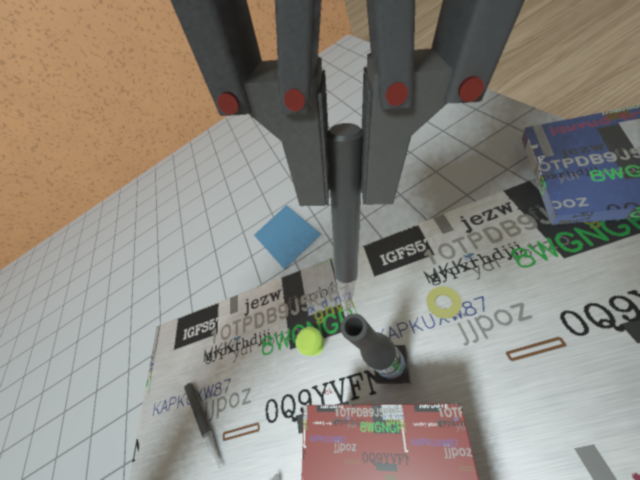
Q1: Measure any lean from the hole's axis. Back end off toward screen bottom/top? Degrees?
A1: Toward screen top, 10°
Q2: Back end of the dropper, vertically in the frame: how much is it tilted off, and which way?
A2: 10°, up
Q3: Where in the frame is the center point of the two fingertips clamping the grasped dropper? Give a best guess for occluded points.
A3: (345, 186)
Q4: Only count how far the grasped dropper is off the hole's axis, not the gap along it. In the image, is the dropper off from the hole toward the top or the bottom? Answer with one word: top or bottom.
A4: top
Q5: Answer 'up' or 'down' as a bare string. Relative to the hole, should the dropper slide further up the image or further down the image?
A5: down
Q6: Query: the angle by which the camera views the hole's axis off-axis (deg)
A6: 22°
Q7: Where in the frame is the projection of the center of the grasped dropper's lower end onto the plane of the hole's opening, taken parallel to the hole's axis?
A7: (354, 323)
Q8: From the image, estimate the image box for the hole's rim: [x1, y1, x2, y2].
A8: [344, 317, 362, 336]
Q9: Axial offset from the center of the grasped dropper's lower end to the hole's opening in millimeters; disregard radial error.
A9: 16.1 mm
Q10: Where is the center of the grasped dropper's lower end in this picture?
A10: (346, 315)
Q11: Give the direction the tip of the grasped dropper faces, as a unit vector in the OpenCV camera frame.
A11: [0.07, 0.70, 0.71]
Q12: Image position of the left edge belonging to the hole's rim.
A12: (344, 327)
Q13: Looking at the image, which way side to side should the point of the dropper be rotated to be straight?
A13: Right
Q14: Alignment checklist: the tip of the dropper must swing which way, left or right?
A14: right
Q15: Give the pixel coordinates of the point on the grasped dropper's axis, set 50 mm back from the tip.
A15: (346, 254)
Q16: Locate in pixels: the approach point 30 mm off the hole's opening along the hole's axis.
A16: (337, 310)
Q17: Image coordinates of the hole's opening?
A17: (353, 326)
